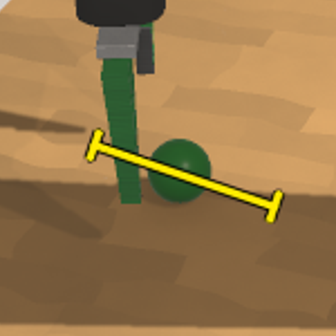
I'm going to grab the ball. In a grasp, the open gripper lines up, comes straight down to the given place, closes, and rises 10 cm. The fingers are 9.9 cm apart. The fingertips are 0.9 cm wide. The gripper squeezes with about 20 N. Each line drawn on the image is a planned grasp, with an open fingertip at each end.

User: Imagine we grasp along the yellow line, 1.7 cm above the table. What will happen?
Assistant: It's held firmly, and lifts cleanly.
